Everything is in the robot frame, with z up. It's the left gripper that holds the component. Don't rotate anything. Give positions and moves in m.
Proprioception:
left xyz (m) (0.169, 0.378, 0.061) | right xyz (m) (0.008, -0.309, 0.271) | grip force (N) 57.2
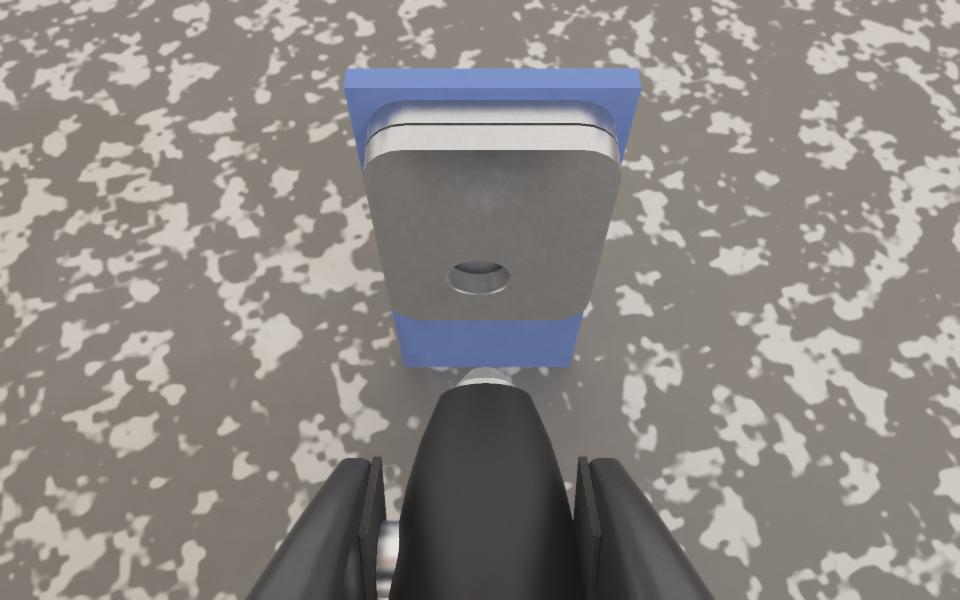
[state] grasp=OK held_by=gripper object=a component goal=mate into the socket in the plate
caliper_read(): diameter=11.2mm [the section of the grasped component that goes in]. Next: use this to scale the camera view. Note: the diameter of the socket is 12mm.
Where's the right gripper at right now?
(0.008, -0.309, 0.271)
